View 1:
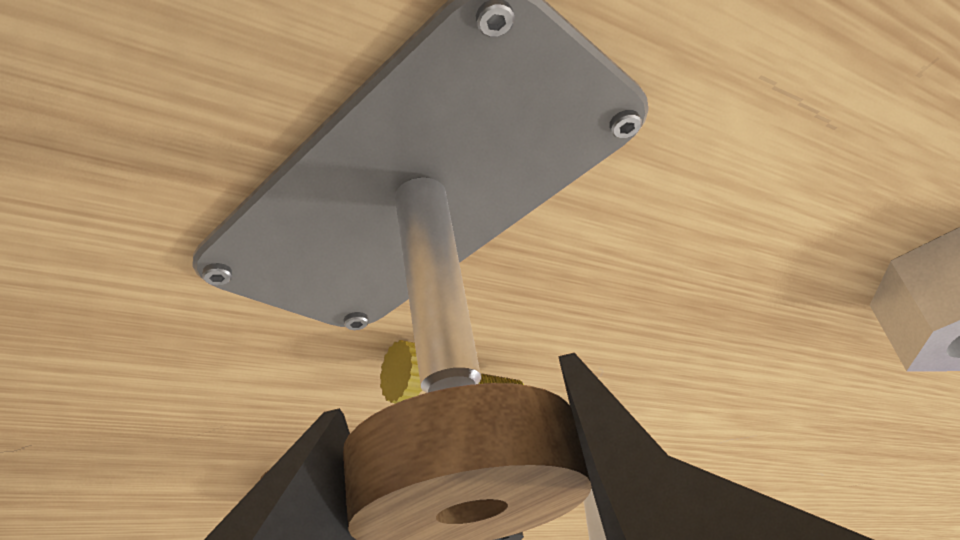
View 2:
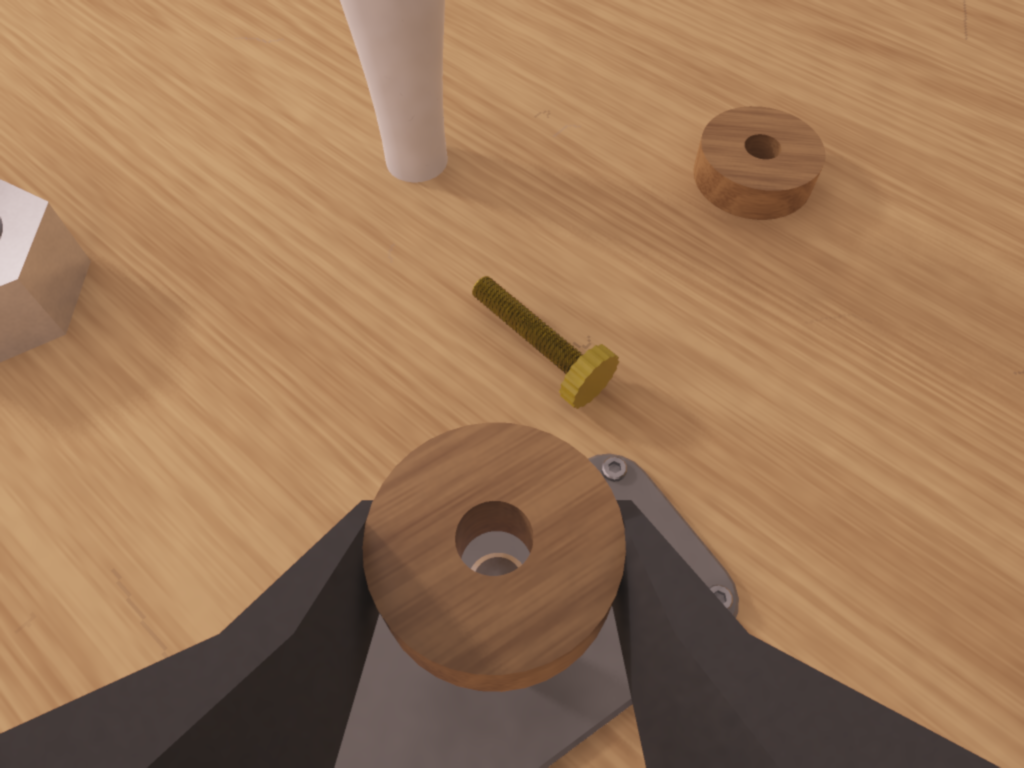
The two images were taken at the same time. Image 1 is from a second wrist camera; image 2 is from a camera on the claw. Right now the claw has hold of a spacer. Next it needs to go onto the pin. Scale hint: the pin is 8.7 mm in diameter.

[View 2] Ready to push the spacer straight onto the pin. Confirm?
Yes. It's lined up and straight, so push it straight on.
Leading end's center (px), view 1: [459, 435]
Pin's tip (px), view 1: [451, 387]
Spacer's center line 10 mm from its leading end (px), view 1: [471, 508]
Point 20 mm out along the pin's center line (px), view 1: [475, 529]
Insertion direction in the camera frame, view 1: [-0.17, -0.81, 0.56]
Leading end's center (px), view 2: [496, 565]
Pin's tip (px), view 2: [497, 580]
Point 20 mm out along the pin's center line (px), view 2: [493, 528]
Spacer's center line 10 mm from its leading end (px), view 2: [494, 538]
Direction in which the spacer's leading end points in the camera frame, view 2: [0.00, 0.52, 0.85]
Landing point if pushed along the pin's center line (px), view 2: [497, 582]
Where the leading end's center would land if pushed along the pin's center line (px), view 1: [451, 387]
